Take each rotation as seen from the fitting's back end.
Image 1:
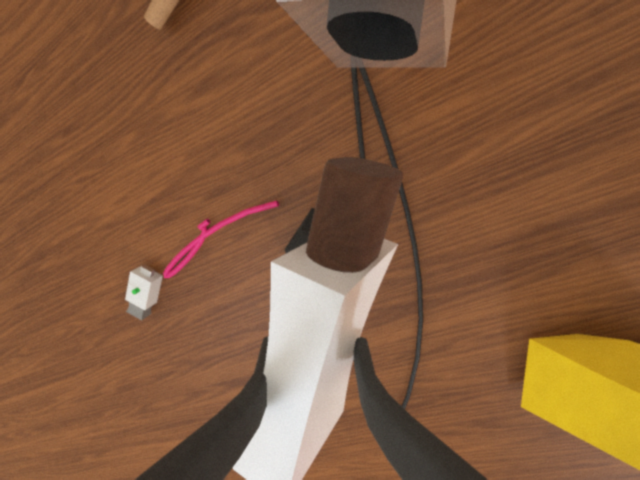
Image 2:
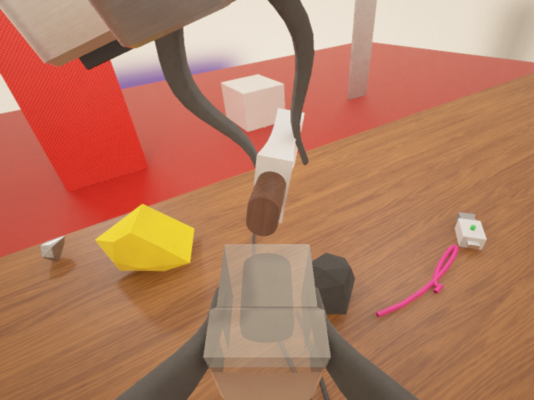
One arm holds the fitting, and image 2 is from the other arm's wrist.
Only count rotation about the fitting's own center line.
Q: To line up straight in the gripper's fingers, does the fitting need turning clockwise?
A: Yes
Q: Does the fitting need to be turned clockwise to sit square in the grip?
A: Yes
